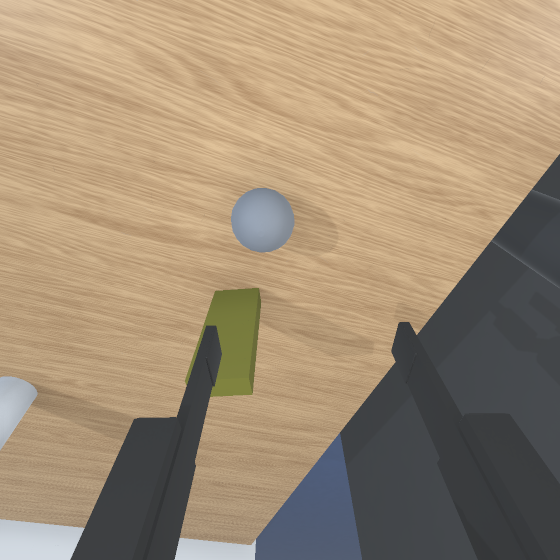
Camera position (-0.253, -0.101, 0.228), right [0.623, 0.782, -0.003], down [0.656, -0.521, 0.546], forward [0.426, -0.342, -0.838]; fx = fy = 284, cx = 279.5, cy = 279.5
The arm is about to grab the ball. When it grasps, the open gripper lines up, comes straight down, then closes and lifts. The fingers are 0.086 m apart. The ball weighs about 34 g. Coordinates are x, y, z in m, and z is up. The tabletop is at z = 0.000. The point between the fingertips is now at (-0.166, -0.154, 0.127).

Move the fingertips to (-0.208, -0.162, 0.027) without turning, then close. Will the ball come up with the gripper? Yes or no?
Yes

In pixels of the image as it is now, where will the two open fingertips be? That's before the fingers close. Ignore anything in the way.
(195, 215) and (312, 212)

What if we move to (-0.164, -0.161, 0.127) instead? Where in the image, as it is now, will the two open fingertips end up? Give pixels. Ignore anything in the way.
(211, 349) and (382, 346)

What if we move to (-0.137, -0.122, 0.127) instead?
(306, 345) and (480, 342)
